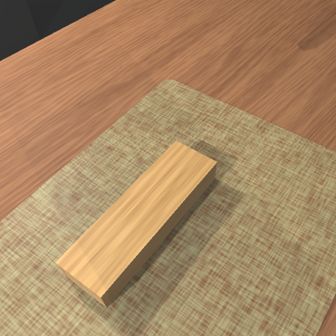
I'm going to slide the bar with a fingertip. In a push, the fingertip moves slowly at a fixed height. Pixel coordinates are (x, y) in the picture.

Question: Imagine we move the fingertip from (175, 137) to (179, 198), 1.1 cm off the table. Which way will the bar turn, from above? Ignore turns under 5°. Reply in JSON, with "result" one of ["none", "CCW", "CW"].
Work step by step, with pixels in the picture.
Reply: In the picture, it goes mostly down.
The center of mass is at (145, 215).
The push's line passes right of the center of mass.
Pushing down, right of the center of mass, turns it clockwise.
Answer: {"result": "CW"}
